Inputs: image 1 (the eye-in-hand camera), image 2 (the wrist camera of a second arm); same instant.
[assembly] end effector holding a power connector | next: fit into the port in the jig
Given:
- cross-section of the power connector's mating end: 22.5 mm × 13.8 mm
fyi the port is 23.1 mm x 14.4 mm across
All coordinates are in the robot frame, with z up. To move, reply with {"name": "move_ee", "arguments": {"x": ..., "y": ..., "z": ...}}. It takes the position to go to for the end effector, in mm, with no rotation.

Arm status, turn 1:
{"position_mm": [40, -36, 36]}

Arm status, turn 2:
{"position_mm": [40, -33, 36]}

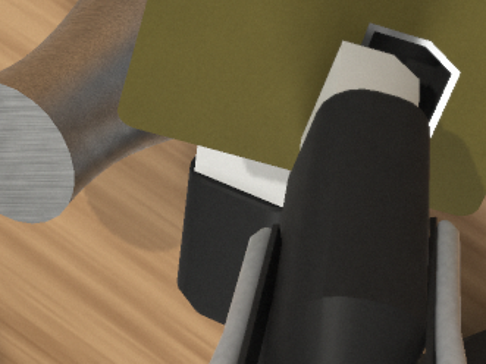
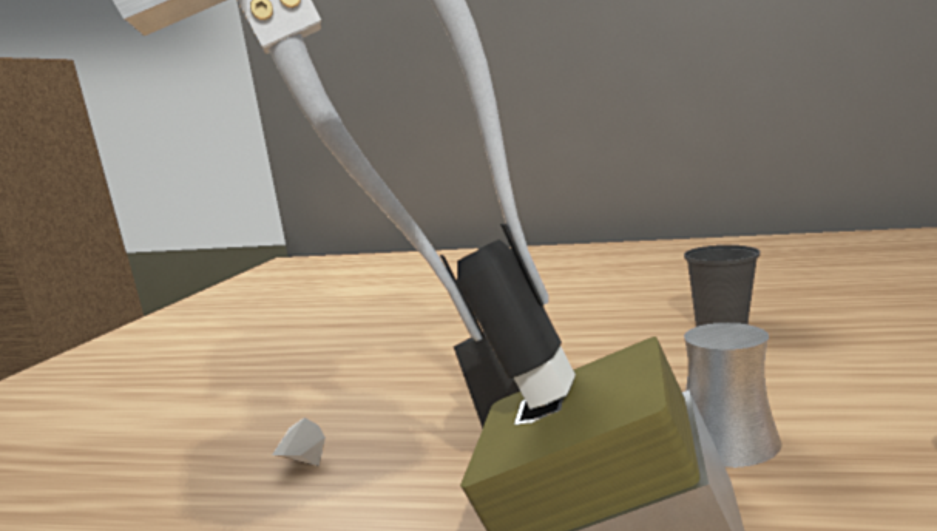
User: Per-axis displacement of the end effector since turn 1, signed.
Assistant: [0, 3, 0]
